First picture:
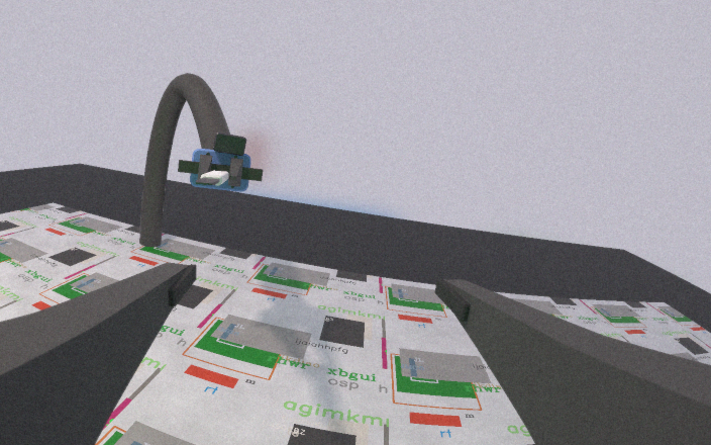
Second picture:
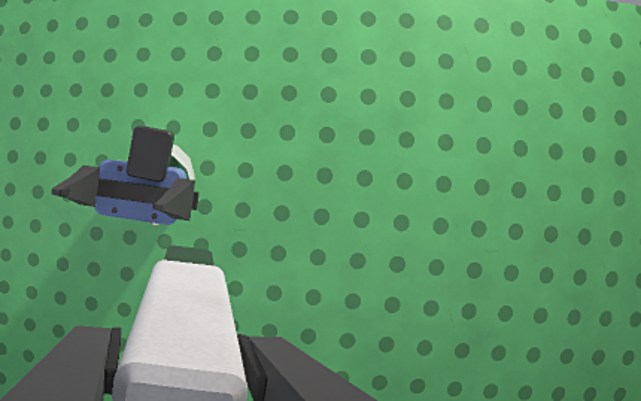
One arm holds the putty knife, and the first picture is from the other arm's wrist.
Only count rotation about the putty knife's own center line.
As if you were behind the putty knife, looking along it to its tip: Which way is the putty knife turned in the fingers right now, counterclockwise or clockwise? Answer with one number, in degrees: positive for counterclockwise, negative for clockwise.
-2
